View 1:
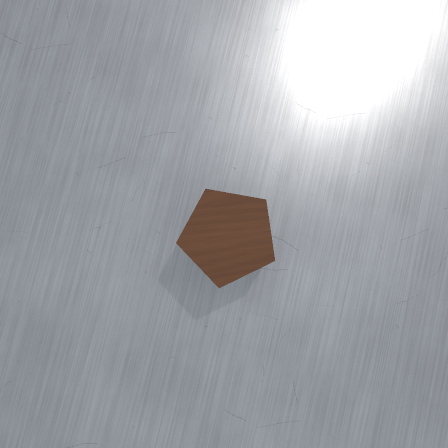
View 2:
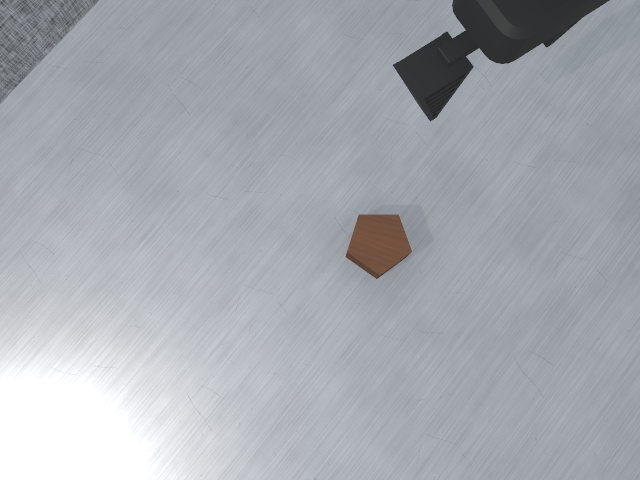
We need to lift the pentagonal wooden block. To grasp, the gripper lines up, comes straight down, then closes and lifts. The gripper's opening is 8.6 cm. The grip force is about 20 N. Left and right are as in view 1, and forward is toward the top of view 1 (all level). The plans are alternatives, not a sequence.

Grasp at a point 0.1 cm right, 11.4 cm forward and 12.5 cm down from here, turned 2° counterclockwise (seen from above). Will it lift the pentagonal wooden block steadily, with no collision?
Yes.

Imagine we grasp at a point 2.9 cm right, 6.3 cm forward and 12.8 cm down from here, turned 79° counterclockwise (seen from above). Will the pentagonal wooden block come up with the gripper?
No

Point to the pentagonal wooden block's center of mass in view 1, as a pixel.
(228, 236)

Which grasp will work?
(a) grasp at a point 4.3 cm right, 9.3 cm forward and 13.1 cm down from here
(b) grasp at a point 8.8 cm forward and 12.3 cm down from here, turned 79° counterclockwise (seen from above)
(b)

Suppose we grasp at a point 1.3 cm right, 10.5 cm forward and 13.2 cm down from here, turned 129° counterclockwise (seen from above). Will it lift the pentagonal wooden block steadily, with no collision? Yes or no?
Yes

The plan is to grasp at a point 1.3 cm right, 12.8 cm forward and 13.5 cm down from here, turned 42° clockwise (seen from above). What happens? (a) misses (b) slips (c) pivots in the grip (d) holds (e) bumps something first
b

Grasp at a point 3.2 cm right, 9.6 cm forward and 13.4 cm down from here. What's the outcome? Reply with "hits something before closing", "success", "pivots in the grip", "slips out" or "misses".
slips out

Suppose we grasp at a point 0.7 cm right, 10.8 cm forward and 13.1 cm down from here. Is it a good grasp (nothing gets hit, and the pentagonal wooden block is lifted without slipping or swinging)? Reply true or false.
true

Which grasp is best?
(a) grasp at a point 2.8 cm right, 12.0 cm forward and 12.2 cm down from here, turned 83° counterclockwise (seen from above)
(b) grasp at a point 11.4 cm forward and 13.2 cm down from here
(b)

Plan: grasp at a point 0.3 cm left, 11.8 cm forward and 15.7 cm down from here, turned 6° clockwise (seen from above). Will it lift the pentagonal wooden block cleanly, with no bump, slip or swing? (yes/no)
no
